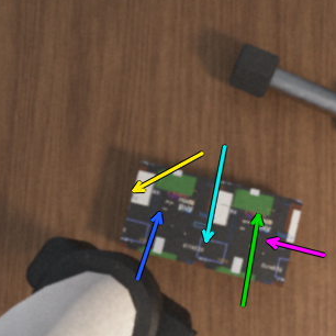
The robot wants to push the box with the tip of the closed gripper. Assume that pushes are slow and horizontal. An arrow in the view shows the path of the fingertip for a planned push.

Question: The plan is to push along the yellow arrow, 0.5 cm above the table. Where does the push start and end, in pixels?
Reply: From [201, 153] to [134, 190]

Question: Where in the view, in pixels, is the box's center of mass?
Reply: [210, 225]

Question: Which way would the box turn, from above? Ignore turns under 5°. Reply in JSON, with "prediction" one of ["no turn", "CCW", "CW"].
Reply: {"prediction": "CCW"}
